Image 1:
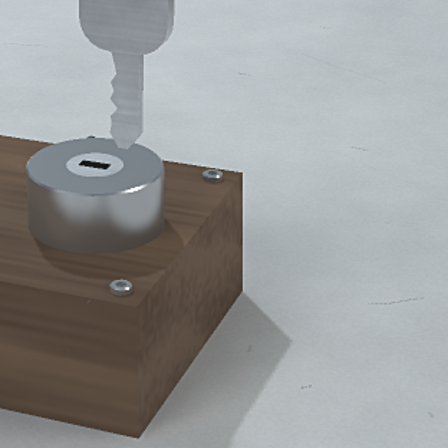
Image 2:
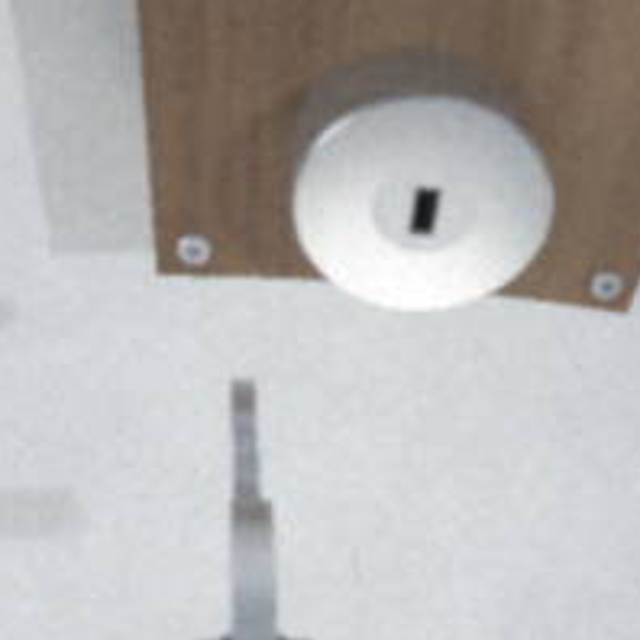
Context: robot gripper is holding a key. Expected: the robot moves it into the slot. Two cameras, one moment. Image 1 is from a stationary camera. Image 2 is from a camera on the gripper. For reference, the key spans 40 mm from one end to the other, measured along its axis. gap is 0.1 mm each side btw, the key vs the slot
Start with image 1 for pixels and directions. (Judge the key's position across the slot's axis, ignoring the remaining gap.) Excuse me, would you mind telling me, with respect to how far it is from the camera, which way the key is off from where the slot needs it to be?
Too near the camera
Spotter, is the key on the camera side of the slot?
Yes
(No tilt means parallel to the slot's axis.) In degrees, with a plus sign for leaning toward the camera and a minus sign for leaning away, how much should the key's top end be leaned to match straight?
+3°
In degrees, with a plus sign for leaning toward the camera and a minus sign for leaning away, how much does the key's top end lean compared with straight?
-3°
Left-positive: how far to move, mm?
6.5 mm
